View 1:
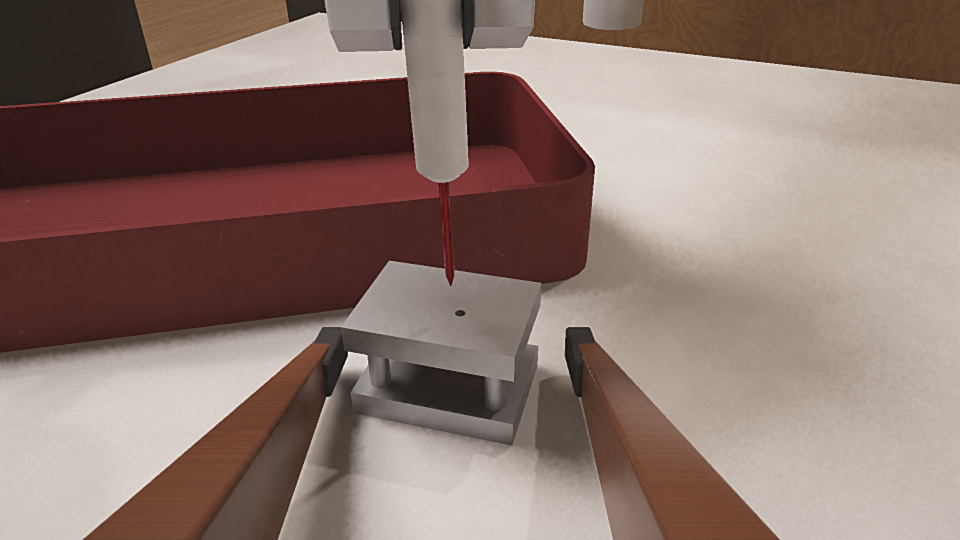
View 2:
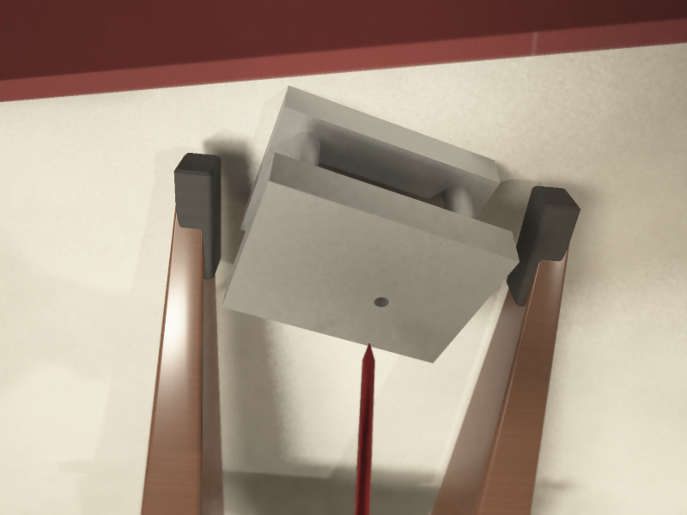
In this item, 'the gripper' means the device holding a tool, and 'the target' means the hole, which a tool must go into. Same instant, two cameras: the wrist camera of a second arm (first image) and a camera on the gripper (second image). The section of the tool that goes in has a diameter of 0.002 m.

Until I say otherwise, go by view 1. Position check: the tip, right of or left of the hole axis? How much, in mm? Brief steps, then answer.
Tip at (450, 285), hole at (460, 313)
Gap along the axis ≈ 8.1 mm
Pushed straight in, it lands at (452, 315)
Its miss has a component of 8.3 px left
Scale that way ≈ 4.39 px/mm
Offset = 8.3 / 4.39 = 1.9 mm
=> Left, 1.9 mm
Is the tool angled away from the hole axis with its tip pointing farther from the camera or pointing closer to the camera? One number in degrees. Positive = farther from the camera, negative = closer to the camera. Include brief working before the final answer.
Tip at (450, 285)
50 mm back along its center line: (435, 65)
If it were straight, that would be at (442, 57)
The difference has a component of 6.4 px closer to the camera
At about 1.61 px/mm, that's 6.4 / 1.61 = 4.0 mm
Its tail end leans asin(4.0 / 50) = 5° that way, so its tip points farther from the camera
=> 5
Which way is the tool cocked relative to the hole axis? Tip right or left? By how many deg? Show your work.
Tip at (450, 285)
50 mm back along its center line: (435, 65)
If it were straight, that would be at (442, 57)
The difference has a component of 6.8 px left
At about 5.61 px/mm, that's 6.8 / 5.61 = 1.2 mm
Its tail end leans asin(1.2 / 50) = 1° that way, so its tip points right
=> Right, 1 degree
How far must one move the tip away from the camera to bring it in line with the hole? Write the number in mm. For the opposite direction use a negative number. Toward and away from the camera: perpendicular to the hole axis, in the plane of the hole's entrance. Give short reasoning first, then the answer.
View 1: tip at (450, 285), hole at (460, 313)
View 2: tip at (369, 343), hole at (381, 302)
Let g be the gap along the axis, d the offset away from view 1's camera, and s the offset to the right in view 1
s ≈ -1.9 mm
In view 1 it looks 6.1 mm out along the axis: 0.8 g + 0.6 d = 6.1
In view 2 it looks 6.5 mm out along the axis: 0.75 g - 0.66 d + 0.06 s = 6.5
Solving: g = 8.2 mm, d = -0.7 mm
=> 0.7
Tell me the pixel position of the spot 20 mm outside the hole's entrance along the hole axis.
(457, 237)
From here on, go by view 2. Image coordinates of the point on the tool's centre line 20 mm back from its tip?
(363, 470)
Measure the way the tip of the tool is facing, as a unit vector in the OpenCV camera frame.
[0.06, -0.75, 0.66]
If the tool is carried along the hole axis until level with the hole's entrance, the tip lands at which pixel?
(369, 304)
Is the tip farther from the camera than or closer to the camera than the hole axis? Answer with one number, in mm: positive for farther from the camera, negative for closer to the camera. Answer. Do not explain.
0.6
